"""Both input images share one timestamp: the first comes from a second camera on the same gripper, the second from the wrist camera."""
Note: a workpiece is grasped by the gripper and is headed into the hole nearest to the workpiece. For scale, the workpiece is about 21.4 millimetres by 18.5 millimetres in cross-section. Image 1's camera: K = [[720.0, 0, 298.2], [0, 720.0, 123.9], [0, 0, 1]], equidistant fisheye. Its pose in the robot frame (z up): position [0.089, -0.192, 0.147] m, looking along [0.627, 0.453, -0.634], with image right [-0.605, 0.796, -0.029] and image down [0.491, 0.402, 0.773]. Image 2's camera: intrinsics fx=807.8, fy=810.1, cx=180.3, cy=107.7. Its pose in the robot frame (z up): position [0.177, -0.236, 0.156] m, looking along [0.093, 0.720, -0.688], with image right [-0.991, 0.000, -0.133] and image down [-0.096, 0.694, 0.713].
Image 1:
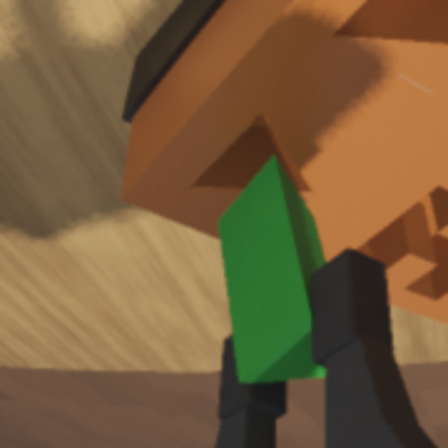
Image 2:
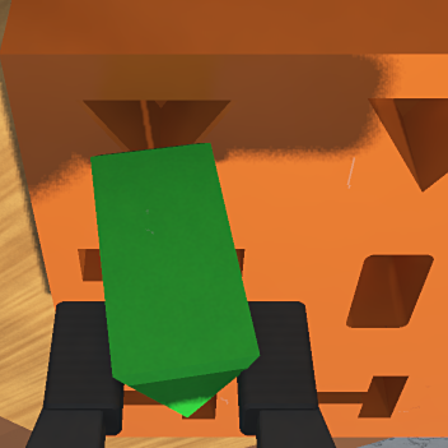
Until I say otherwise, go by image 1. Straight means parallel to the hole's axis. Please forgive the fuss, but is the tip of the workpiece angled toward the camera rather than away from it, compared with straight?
No
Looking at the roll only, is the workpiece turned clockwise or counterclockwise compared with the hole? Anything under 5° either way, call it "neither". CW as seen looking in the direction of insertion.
neither
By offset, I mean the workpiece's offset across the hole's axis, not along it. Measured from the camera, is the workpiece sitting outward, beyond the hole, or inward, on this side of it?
Outward
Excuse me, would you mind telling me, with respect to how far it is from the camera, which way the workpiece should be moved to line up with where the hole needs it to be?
Nearer the camera
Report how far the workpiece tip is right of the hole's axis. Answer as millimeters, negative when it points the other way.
2.6
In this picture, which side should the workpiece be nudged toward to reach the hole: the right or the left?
It should be nudged toward the left.
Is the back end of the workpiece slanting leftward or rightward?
It slants rightward.
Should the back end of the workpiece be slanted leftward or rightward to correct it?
It should be slanted leftward.
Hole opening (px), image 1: (255, 168)
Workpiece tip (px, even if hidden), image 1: (268, 195)
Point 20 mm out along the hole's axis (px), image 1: (256, 244)
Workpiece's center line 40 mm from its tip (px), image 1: (301, 352)
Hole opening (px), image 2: (157, 132)
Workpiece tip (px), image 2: (150, 166)
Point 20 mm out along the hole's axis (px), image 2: (155, 221)
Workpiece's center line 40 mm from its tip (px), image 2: (185, 375)
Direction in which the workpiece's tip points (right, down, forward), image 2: [-0.15, -0.73, 0.66]
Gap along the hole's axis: 4.7 mm
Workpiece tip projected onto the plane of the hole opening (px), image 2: (151, 147)
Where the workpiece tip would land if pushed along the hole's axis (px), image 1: (267, 178)
